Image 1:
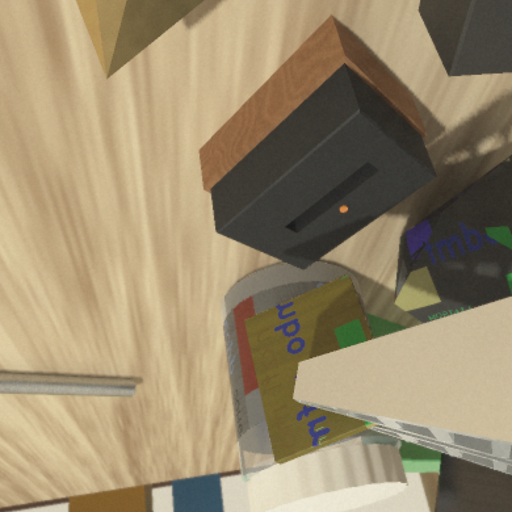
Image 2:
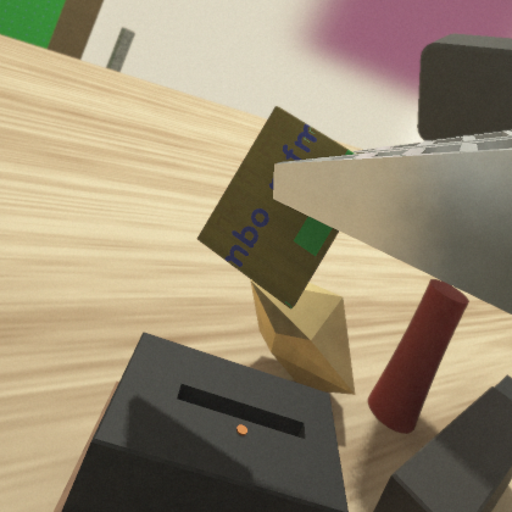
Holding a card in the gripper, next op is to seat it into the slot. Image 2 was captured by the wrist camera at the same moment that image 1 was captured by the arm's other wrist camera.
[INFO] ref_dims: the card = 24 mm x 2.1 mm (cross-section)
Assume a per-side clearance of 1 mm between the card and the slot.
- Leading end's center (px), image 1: (297, 299)
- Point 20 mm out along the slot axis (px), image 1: (348, 272)
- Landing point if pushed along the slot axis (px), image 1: (279, 212)
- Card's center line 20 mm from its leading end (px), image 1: (321, 380)
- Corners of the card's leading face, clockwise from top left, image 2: (196, 239), (201, 238), (294, 307), (290, 309)
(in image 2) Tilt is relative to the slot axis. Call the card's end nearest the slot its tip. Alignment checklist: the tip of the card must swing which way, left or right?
right
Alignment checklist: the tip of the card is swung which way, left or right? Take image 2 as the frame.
left
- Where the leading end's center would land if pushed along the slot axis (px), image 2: (199, 373)
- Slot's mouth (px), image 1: (329, 200)
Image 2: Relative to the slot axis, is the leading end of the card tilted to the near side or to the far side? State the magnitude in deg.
4 deg to the near side
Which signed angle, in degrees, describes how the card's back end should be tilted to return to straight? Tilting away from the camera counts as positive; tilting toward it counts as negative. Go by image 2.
-4°
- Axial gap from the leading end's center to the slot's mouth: 23.3 mm
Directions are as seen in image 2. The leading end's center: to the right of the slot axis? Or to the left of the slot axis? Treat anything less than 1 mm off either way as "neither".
Left
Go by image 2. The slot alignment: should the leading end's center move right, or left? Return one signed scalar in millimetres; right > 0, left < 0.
11.0
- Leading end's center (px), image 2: (244, 272)
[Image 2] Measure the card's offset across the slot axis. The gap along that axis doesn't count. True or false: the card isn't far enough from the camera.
False
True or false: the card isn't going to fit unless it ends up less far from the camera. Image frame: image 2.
True
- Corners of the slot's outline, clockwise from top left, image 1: (284, 227), (367, 161), (379, 170), (296, 233)
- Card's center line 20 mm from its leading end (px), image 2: (295, 187)
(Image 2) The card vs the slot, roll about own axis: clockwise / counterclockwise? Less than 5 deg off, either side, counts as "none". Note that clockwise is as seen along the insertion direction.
Clockwise
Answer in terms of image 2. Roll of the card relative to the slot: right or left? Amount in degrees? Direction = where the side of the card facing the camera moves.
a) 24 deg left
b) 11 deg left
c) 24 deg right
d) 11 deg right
a
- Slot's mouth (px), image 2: (243, 411)
